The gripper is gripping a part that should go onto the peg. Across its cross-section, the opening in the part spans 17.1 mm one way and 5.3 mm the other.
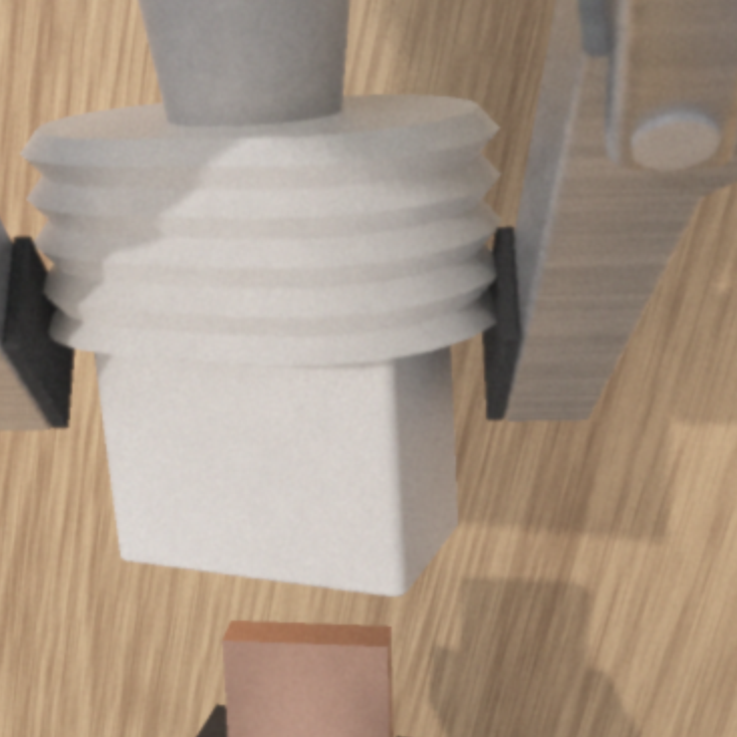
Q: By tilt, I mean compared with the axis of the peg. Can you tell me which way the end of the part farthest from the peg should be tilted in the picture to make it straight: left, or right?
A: Right
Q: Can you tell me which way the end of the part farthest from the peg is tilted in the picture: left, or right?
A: Left
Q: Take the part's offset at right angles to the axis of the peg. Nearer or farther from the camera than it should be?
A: nearer
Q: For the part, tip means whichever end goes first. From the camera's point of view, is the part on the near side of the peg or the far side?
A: The near side.
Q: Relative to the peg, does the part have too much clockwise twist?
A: Yes.
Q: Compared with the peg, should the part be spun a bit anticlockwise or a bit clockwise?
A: anticlockwise
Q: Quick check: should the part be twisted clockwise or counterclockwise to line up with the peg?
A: counterclockwise
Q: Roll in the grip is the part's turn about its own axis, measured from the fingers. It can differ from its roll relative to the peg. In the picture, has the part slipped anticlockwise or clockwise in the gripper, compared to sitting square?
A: clockwise
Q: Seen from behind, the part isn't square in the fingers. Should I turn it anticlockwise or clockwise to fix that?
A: anticlockwise
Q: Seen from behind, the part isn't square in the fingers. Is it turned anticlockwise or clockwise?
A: clockwise
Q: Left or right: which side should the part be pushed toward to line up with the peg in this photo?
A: right
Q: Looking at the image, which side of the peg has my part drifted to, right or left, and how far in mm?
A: Left, 1.2 mm
